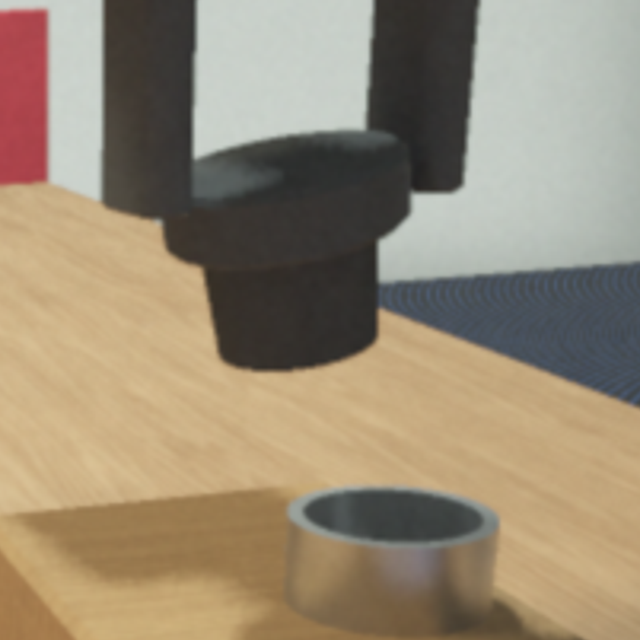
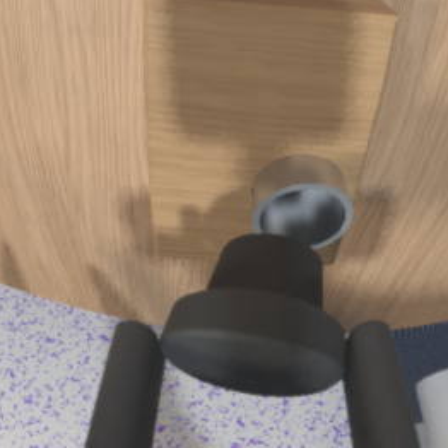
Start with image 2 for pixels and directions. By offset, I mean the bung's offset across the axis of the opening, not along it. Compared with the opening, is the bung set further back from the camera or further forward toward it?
Further forward
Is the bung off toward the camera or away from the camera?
toward the camera
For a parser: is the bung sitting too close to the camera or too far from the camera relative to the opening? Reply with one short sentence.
It is too close to the camera.
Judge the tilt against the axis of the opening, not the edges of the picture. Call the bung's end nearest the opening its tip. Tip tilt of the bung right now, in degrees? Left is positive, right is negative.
-11.1°
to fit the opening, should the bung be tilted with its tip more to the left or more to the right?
left
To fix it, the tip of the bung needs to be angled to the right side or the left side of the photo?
It needs to be angled to the left side.
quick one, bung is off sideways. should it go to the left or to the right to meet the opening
to the right
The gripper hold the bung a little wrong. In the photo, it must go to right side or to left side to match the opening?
Right side
